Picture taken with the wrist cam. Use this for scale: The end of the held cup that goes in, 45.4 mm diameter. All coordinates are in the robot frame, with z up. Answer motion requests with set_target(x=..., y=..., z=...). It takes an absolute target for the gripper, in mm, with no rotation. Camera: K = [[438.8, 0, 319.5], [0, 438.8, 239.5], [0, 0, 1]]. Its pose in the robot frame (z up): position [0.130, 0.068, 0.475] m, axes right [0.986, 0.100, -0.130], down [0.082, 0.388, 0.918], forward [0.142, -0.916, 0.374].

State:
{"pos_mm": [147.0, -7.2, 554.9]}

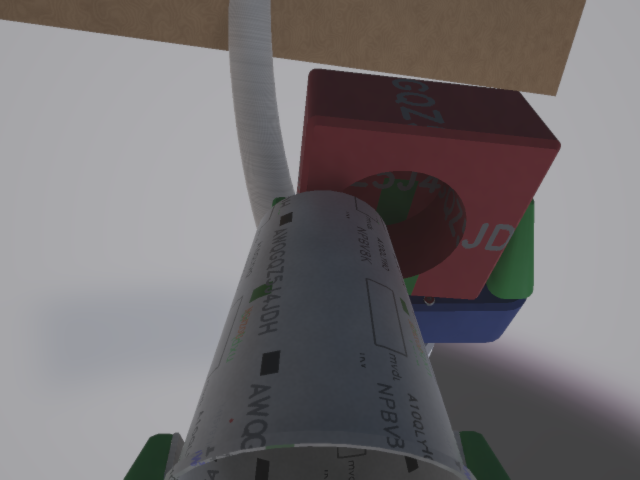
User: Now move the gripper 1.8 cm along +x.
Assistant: set_target(x=165.0, y=-7.2, z=554.9)
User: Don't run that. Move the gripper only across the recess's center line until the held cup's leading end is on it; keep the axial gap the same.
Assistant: set_target(x=171.4, y=-4.9, z=551.4)
